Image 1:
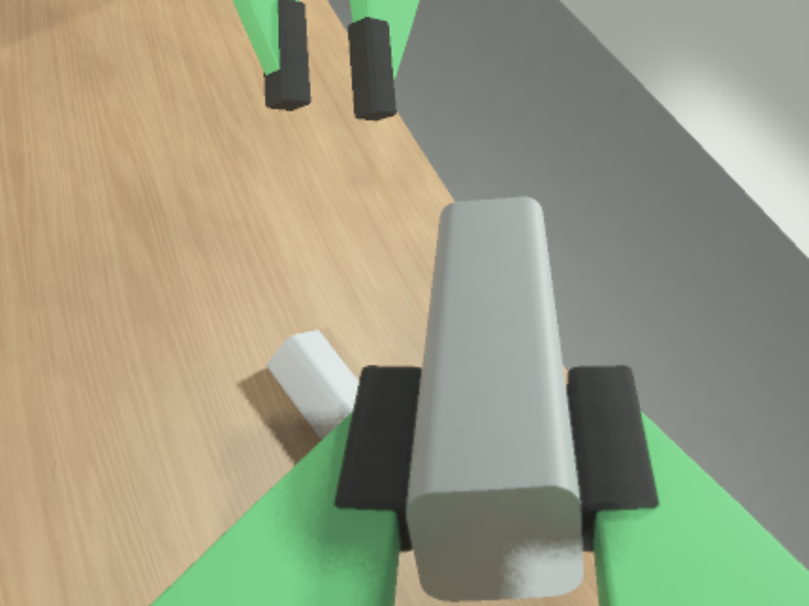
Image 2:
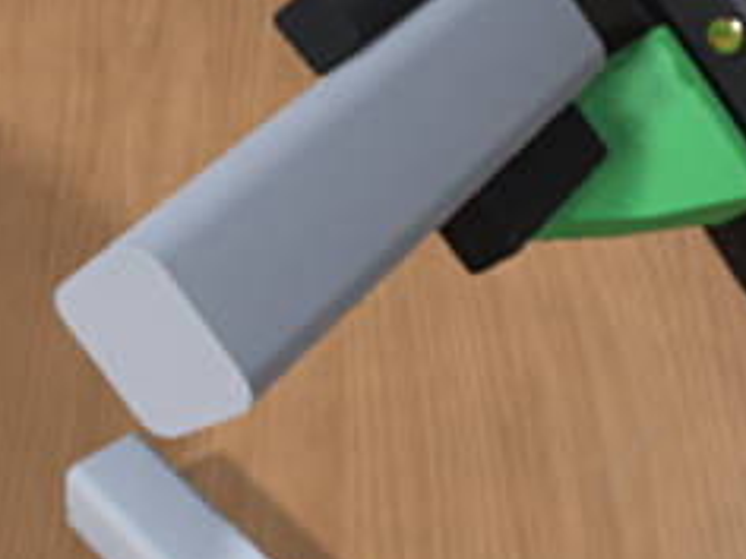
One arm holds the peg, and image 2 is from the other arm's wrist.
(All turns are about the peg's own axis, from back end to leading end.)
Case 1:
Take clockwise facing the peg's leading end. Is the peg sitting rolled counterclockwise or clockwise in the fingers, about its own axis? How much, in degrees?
Clockwise, 5°
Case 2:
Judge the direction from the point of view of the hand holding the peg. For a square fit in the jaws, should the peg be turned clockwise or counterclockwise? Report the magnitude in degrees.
Clockwise, 5°
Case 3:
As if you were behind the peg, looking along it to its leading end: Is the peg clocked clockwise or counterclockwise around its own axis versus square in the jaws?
Counterclockwise
